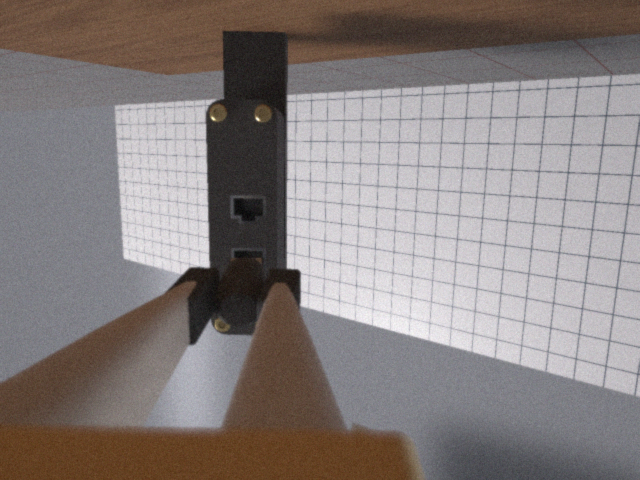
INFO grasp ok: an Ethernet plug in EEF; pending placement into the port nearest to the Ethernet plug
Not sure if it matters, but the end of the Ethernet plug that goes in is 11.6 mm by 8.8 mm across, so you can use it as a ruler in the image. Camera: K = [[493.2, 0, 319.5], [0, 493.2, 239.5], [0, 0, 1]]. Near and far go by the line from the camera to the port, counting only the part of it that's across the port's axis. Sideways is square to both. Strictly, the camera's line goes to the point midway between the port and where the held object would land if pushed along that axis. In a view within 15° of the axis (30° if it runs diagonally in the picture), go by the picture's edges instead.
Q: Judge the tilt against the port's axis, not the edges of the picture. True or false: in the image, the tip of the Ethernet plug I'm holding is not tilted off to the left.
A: False
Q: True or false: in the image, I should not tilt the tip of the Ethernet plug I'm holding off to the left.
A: True
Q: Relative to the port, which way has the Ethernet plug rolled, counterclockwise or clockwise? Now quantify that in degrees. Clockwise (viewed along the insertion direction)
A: 0 deg
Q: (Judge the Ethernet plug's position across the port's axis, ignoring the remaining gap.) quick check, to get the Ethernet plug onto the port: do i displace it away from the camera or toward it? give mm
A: away from the camera, 2 mm
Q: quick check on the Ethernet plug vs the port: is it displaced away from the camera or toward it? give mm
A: toward the camera, 2 mm
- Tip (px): [246, 266]
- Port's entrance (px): [248, 259]
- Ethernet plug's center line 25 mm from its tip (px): [243, 284]
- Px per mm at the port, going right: 2.4
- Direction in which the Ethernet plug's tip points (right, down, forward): [-0.10, -0.19, 0.98]
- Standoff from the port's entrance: 19 mm
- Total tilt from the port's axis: 6 deg
